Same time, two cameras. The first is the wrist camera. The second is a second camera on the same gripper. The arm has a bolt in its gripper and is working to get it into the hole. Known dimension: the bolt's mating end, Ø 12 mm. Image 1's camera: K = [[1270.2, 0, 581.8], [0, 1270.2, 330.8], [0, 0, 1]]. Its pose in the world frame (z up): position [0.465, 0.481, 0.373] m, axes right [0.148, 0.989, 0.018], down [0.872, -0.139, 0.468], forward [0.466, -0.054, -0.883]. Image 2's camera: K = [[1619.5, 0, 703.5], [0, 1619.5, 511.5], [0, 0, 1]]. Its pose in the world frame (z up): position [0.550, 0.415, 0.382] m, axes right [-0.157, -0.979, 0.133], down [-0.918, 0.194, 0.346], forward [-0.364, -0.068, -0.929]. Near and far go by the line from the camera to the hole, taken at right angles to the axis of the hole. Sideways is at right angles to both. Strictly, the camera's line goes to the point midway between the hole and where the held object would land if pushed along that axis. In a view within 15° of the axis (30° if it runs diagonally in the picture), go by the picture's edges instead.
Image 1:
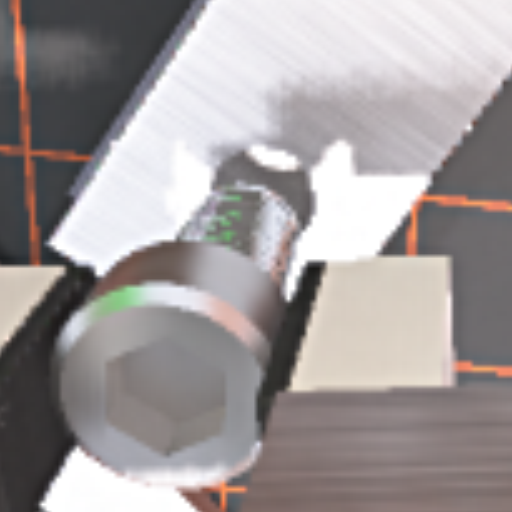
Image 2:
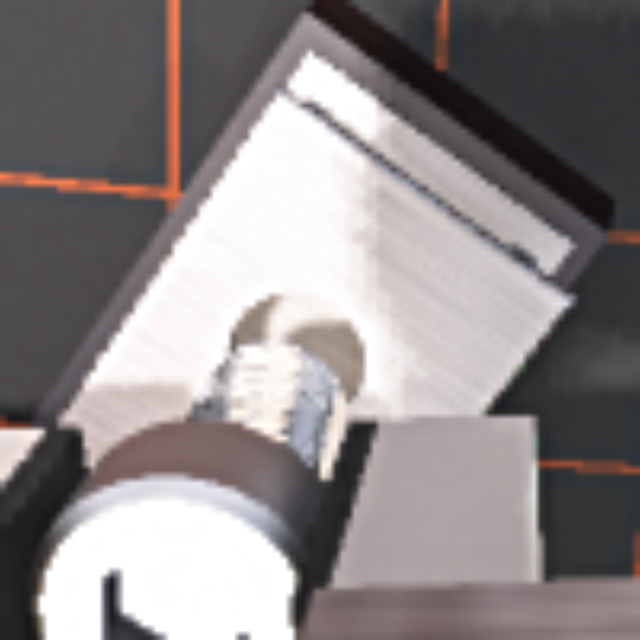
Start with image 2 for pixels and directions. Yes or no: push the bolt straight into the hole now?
Yes. It's lined up and straight, so push it straight in.
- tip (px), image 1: [245, 233]
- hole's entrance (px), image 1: [262, 200]
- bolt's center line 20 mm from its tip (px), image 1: [210, 305]
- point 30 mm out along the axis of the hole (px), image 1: [214, 298]
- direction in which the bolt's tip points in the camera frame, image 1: [-0.08, -0.41, 0.91]
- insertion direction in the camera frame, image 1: [-0.08, -0.40, 0.91]
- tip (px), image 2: [276, 404]
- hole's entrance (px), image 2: [297, 357]
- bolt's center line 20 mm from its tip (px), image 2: [232, 499]
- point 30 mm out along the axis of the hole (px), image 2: [236, 490]
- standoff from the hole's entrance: 11.7 mm
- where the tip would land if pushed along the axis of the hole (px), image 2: [297, 358]
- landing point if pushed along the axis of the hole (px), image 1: [262, 200]
